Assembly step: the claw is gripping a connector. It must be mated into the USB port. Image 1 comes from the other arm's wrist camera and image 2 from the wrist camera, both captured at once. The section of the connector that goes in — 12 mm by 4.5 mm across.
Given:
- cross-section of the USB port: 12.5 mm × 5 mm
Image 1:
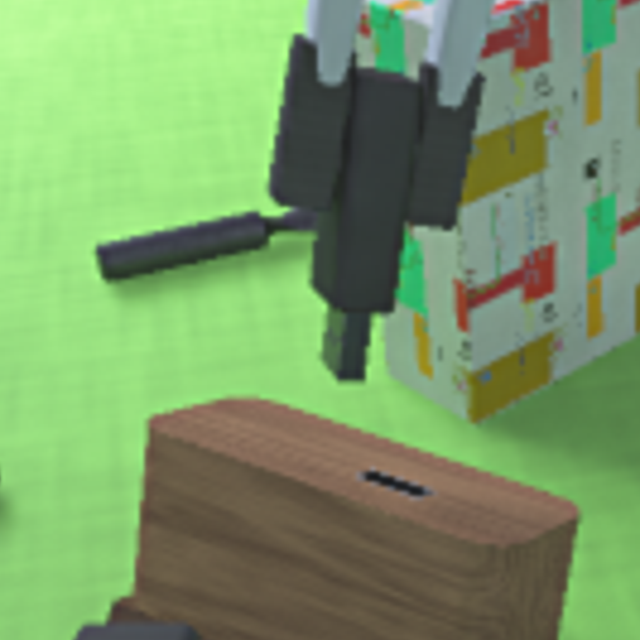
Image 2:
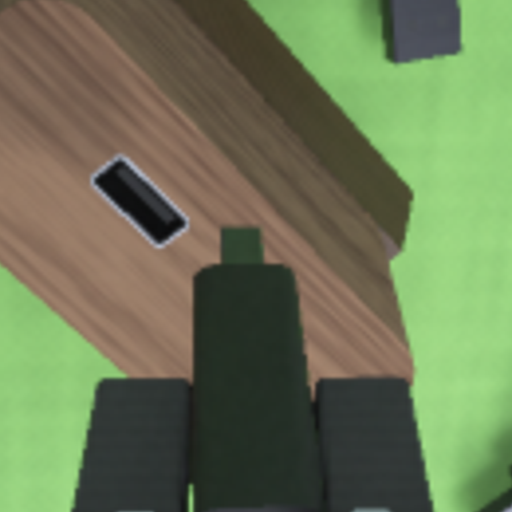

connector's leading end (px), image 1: (341, 372)
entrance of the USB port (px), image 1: (395, 484)
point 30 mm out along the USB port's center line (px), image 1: (418, 312)
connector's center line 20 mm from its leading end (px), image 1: (357, 250)
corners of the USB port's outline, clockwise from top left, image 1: (355, 476), (373, 470), (434, 491), (417, 498)
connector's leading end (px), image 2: (240, 271)
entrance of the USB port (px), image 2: (140, 202)
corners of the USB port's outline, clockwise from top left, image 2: (90, 180), (121, 156), (188, 223), (158, 246)
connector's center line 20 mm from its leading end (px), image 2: (247, 379)
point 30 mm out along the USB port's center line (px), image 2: (129, 340)
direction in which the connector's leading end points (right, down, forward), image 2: [-0.08, -0.51, 0.86]
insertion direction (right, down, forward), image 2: [-0.08, -0.51, 0.86]
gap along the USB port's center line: 19.5 mm
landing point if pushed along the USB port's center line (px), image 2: (235, 188)
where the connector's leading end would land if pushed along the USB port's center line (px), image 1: (327, 485)
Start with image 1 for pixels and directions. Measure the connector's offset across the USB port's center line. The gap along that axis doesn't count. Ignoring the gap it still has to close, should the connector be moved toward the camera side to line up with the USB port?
No
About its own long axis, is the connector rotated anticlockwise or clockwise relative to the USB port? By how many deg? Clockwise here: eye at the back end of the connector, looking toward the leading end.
clockwise, 40°
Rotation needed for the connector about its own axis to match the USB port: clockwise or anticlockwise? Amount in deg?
anticlockwise, 40°
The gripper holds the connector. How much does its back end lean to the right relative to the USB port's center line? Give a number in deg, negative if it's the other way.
0
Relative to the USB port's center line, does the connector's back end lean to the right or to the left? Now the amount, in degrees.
0°
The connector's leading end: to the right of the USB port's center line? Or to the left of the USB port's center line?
left
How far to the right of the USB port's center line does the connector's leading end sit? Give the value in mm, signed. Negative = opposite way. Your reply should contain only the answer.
-10.9
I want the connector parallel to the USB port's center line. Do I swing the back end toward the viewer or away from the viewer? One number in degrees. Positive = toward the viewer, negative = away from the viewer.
0
